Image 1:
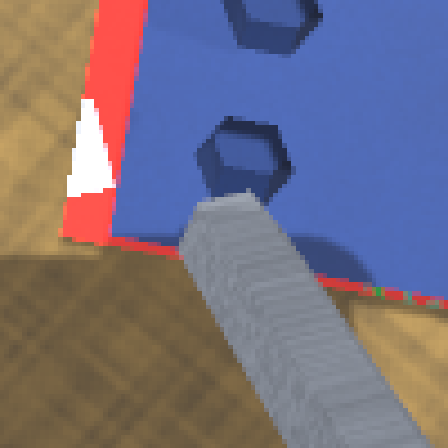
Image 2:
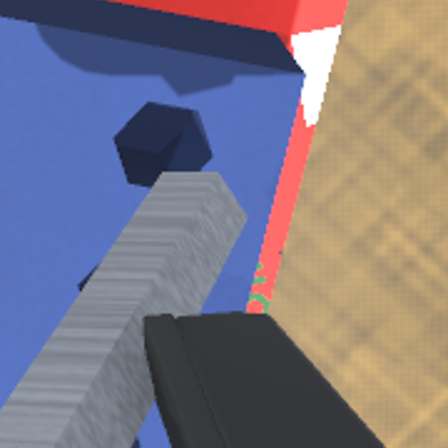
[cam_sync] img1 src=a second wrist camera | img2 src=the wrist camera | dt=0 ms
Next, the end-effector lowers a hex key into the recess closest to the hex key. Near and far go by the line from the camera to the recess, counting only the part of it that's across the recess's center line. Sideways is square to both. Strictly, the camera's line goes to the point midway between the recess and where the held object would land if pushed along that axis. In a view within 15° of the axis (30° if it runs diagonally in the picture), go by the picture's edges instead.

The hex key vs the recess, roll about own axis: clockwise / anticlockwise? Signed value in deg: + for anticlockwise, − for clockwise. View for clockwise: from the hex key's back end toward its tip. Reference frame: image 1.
17

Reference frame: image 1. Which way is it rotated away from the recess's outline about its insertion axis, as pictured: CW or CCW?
CCW
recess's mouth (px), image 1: (244, 163)
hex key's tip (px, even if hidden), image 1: (228, 236)
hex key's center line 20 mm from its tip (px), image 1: (292, 340)
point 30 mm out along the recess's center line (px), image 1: (207, 281)
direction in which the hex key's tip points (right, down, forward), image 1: [-0.29, -0.27, 0.92]
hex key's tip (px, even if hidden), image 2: (194, 215)
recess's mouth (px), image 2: (163, 147)
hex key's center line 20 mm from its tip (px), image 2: (148, 292)
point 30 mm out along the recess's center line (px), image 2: (226, 280)
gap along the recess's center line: 18 mm
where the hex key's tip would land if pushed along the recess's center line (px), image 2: (159, 140)
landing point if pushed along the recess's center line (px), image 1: (248, 169)
